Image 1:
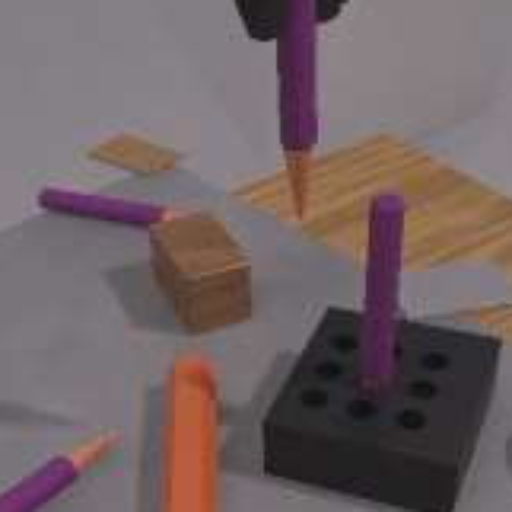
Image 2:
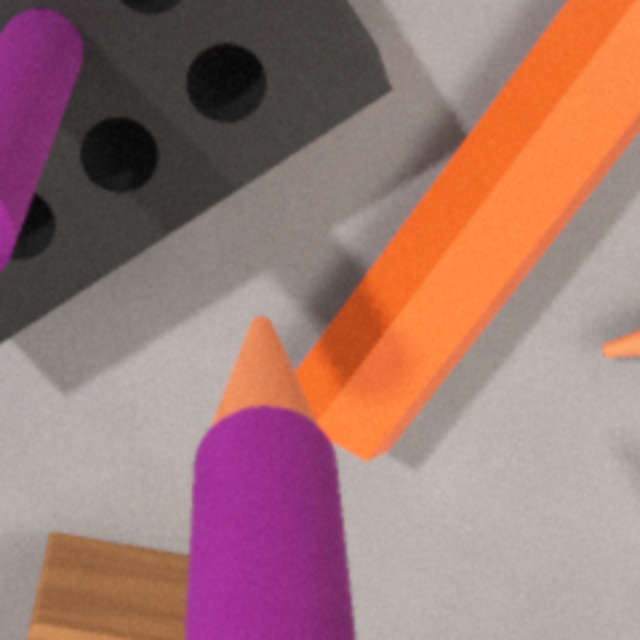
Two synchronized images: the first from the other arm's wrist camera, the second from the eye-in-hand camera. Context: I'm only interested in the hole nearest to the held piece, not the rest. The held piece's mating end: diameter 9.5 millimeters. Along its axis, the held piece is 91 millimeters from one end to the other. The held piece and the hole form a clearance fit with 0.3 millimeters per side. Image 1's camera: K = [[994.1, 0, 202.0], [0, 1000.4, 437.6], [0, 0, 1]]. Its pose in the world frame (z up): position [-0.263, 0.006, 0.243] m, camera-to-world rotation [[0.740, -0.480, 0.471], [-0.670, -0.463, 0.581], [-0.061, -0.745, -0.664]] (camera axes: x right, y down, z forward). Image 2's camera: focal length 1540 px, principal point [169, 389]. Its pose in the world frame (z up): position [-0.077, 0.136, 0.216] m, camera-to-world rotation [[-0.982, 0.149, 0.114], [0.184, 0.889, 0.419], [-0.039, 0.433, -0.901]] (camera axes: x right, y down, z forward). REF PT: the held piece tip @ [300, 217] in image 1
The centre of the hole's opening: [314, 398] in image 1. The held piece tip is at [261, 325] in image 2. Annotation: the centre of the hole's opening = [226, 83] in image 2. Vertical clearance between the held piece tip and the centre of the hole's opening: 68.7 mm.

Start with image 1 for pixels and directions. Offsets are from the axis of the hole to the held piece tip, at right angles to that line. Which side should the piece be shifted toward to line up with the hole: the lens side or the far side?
the lens side

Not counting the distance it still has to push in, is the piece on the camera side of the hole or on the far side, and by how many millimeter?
On the far side, 1 mm.

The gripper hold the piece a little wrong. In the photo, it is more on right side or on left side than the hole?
Left side

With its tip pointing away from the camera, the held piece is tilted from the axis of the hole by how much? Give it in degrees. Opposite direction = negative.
-2

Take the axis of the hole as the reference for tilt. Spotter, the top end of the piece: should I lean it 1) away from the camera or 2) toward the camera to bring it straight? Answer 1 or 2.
2
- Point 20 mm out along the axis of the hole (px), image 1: [315, 351]
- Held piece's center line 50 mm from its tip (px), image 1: [296, 45]
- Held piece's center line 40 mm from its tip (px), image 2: [269, 600]
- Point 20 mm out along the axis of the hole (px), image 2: [225, 127]
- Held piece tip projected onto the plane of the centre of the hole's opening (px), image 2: [253, 111]
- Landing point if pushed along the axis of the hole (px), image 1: [299, 396]

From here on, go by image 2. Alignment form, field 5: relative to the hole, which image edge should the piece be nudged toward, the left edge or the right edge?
Left edge

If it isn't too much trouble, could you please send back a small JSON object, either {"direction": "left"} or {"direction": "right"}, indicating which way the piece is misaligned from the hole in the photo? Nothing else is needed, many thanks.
{"direction": "right"}

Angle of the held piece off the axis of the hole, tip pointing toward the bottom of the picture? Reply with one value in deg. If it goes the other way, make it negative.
-3

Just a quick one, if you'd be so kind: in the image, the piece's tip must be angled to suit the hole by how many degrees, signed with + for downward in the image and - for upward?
+3°
